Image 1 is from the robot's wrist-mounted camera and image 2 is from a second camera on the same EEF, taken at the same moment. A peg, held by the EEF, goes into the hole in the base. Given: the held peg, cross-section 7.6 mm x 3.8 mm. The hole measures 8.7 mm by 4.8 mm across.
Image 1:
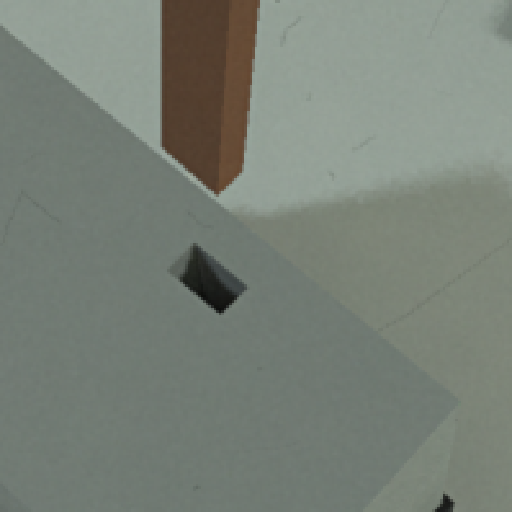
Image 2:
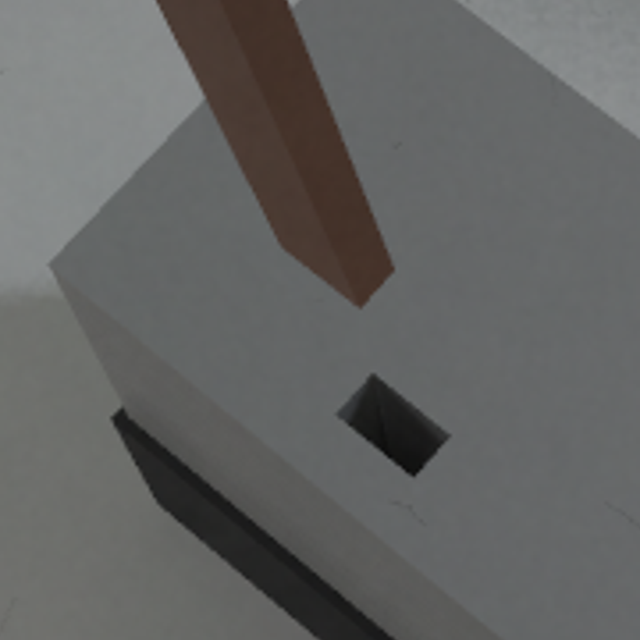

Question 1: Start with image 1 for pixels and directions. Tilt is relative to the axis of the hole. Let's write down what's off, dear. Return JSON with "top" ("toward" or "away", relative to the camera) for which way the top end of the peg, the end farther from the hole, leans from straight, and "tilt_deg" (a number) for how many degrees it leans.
{"top": "toward", "tilt_deg": 2}
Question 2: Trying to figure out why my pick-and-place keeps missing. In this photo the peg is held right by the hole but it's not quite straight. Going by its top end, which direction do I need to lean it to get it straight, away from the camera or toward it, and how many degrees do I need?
Away from the camera, 2°
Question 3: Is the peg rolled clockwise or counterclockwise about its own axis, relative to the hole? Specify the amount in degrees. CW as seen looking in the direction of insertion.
0°
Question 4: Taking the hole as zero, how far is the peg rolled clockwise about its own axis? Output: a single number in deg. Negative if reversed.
0
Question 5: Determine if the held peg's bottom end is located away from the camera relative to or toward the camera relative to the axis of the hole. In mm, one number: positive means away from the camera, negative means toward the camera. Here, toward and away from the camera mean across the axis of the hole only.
-2.0
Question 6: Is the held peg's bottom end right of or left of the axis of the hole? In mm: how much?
Right, 1.6 mm
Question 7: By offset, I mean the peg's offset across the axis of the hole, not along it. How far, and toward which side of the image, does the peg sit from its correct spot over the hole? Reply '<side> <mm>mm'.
right 1.6mm
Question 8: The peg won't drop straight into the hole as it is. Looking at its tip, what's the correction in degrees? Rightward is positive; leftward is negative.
+5°
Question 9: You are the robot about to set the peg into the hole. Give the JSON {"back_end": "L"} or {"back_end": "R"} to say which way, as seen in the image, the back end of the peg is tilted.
{"back_end": "R"}
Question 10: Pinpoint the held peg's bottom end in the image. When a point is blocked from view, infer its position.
x=202, y=160
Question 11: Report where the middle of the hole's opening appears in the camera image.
x=207, y=278
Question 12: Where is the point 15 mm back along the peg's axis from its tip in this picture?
x=205, y=89
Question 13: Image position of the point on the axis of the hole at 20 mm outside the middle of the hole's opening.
x=194, y=206
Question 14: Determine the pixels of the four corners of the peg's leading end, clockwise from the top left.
x=161, y=148, x=187, y=123, x=242, y=172, x=217, y=197
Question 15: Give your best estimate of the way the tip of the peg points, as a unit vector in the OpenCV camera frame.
[-0.13, 0.35, 0.93]
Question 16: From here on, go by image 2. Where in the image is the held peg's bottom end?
x=338, y=259
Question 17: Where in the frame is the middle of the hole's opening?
x=393, y=425
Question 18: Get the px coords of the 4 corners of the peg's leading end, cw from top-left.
x=316, y=209, x=395, y=270, x=360, y=310, x=281, y=248
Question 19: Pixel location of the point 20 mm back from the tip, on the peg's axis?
x=283, y=138
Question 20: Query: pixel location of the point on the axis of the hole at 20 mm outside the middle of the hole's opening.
x=378, y=346
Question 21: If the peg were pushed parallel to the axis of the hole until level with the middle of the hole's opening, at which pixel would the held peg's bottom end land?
x=369, y=407
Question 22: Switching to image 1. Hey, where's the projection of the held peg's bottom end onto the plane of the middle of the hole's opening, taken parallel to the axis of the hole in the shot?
x=223, y=291
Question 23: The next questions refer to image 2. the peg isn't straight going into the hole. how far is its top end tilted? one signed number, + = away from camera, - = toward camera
+2°
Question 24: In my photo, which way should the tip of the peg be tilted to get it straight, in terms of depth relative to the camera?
Away from the camera
